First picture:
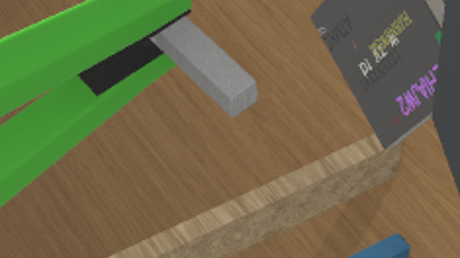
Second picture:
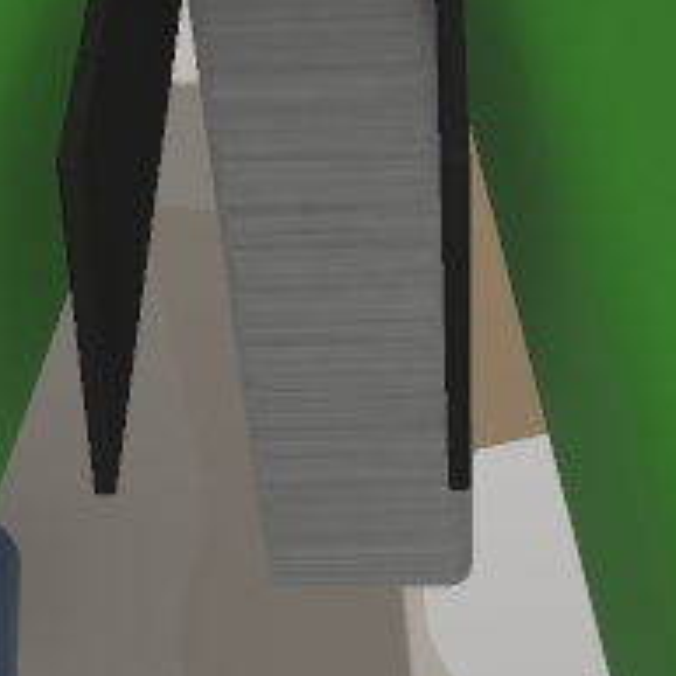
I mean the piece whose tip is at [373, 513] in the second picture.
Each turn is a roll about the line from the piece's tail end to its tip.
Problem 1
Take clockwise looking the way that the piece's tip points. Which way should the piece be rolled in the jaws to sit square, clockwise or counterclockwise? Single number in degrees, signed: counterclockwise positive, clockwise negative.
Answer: +2

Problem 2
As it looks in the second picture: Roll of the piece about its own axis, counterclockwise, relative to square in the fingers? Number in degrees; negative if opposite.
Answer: -2

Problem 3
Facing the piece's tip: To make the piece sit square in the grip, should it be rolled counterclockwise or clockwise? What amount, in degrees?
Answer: 2 deg clockwise
